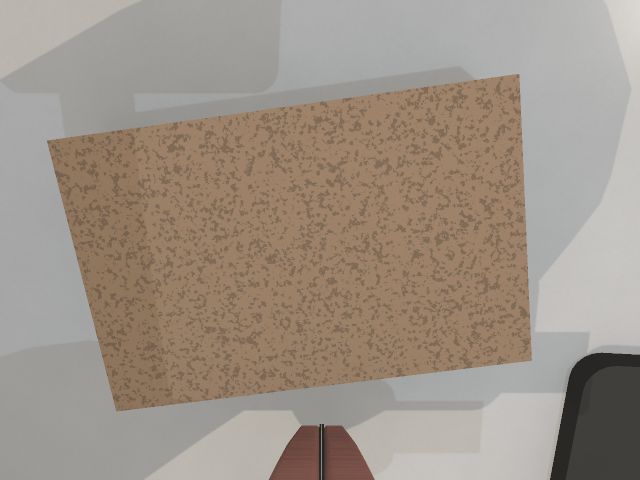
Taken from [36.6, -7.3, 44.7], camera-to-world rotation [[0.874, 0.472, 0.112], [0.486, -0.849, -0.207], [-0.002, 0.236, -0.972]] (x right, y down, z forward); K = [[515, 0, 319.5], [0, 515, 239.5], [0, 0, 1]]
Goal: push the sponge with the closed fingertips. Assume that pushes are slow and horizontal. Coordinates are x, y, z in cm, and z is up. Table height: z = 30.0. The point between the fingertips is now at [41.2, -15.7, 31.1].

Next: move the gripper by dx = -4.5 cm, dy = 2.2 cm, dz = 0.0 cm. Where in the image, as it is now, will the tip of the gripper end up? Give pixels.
[221, 314]

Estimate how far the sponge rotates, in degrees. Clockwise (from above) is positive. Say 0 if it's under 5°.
19
